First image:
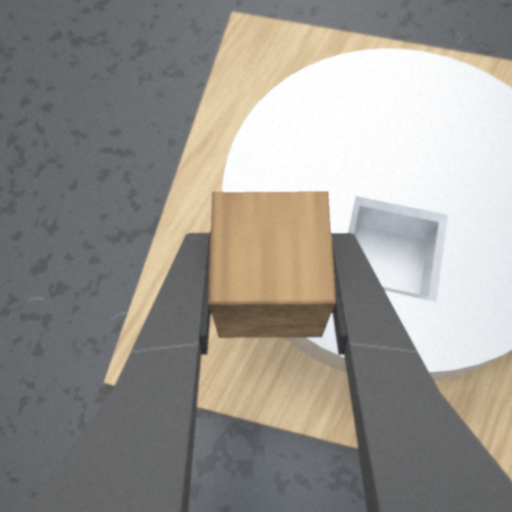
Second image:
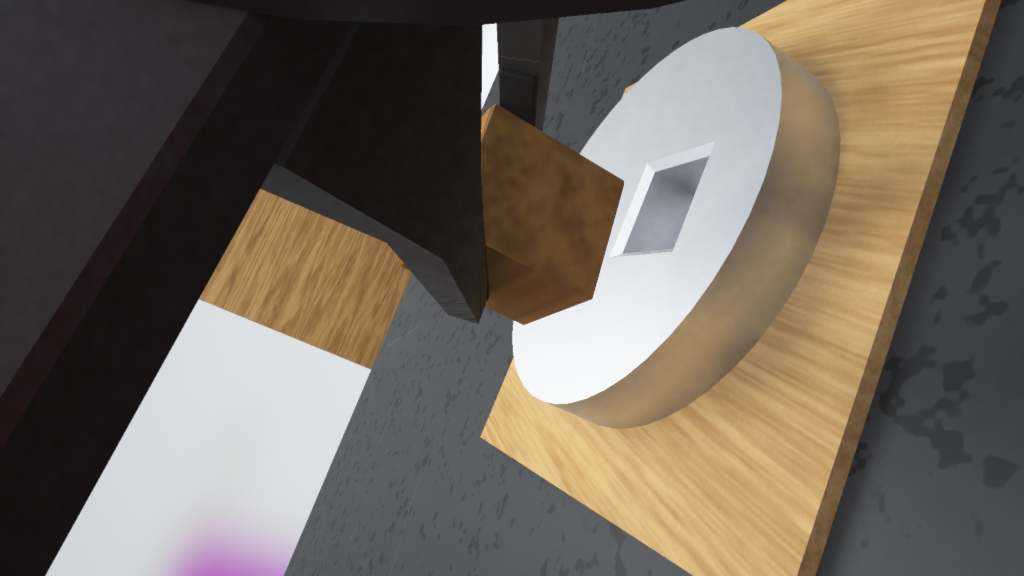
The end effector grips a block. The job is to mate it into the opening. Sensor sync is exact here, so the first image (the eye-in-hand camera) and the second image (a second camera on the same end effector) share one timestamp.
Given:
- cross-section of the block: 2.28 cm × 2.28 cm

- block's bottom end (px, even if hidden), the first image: (269, 289)
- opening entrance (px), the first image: (394, 246)
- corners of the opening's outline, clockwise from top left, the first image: (360, 202), (440, 219), (430, 294), (345, 275)
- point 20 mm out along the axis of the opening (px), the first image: (410, 216)
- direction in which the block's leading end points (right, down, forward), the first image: [0.02, 0.39, 0.92]
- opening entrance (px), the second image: (658, 203)
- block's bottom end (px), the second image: (573, 257)
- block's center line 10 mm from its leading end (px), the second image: (526, 232)
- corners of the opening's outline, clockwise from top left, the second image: (648, 168), (706, 150), (670, 244), (616, 250)
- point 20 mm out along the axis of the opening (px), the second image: (592, 163)
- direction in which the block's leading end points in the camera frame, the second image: [0.85, 0.42, 0.33]
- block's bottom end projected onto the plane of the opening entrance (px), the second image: (693, 320)
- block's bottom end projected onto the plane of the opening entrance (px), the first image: (269, 322)
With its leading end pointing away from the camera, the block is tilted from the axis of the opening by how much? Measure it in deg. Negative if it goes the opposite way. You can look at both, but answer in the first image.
0
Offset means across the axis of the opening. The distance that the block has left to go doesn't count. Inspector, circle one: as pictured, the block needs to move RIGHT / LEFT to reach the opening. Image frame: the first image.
Right
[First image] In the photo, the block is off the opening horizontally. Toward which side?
The left side
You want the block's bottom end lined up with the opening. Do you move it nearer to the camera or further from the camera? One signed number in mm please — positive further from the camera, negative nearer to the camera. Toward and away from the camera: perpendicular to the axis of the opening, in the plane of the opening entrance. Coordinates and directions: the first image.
+32.9
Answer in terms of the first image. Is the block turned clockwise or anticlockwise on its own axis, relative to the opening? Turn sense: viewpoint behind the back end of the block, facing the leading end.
anticlockwise
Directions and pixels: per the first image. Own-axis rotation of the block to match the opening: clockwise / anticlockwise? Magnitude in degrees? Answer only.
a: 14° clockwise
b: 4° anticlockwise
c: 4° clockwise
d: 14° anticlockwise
a
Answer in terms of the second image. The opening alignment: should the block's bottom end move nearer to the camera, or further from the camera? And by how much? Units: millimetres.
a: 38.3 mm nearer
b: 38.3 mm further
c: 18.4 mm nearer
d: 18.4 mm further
b
